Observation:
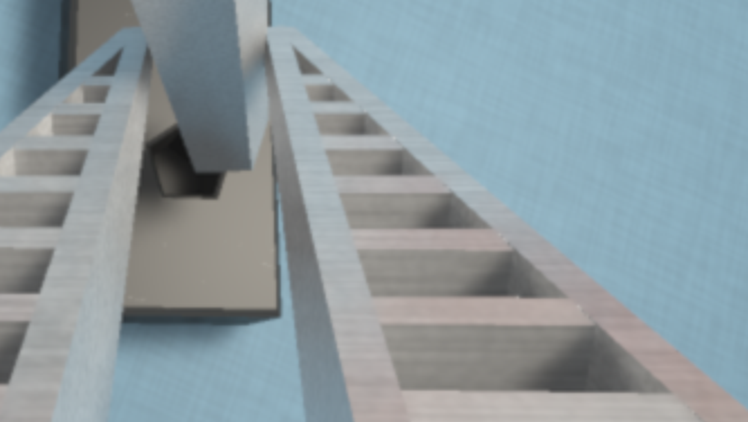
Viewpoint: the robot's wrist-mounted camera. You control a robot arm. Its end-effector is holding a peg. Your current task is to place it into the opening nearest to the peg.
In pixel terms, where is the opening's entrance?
x=190, y=160

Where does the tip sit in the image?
x=223, y=134

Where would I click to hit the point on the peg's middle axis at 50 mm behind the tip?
x=205, y=43

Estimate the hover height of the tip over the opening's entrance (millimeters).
22.1 mm

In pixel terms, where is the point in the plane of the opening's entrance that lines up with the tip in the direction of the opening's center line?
x=196, y=161

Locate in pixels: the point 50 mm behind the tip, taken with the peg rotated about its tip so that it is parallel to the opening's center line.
x=317, y=41

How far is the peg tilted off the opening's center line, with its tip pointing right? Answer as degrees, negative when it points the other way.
17

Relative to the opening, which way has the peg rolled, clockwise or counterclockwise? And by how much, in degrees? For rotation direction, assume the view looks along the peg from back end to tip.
0 degrees
